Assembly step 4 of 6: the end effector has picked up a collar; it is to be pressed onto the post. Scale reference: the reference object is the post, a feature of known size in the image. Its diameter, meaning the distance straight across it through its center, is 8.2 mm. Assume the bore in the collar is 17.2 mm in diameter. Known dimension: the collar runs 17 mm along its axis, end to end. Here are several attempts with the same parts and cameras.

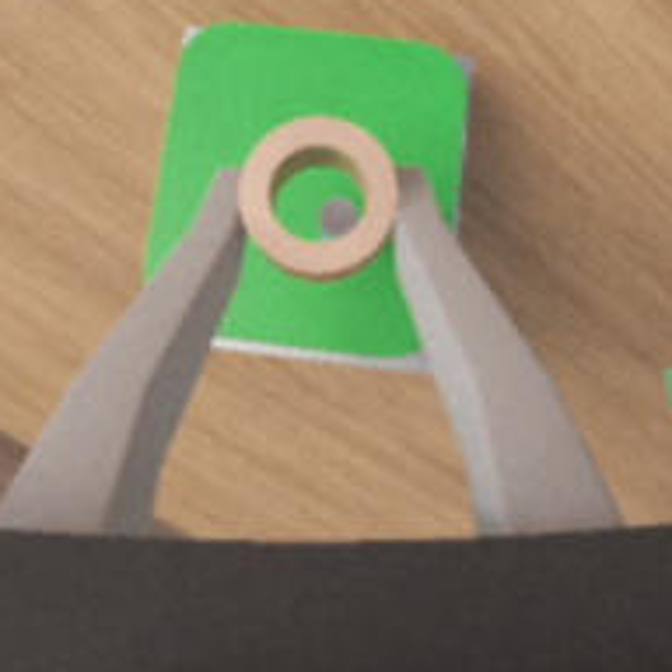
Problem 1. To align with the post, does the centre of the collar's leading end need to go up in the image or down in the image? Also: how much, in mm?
Up, 1.7 mm
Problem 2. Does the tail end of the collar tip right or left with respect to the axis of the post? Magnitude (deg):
0.0 degrees
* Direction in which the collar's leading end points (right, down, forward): [0.01, 0.24, 0.97]

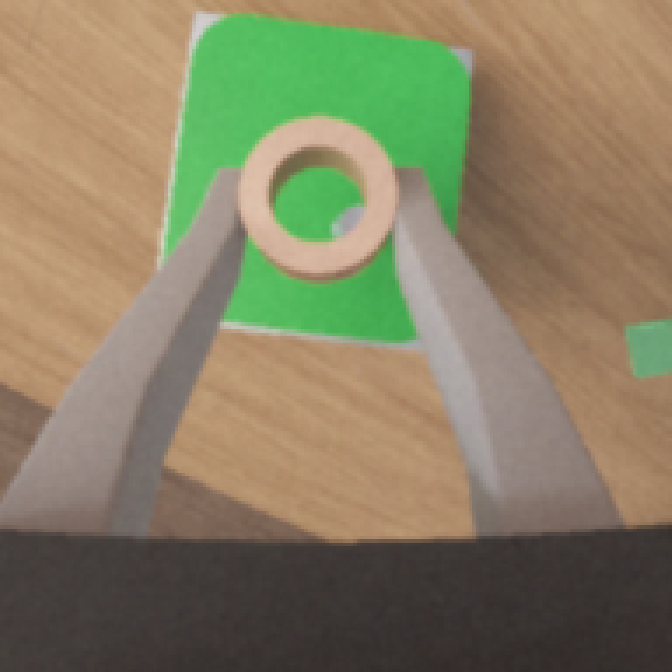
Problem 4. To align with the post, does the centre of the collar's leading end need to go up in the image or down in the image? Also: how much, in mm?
Down, 0.9 mm
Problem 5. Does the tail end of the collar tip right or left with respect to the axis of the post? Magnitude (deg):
Left, 4.7 degrees
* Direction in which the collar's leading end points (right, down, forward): [0.01, 0.24, 0.97]

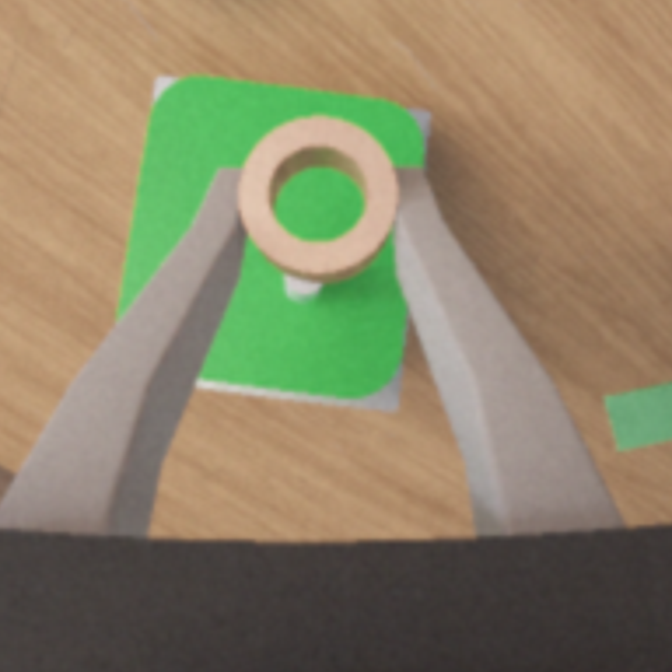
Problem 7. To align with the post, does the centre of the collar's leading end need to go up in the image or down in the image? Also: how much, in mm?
Down, 8.4 mm
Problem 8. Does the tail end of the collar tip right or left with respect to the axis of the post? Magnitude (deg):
Left, 3.6 degrees
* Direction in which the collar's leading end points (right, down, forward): [0.01, 0.24, 0.97]
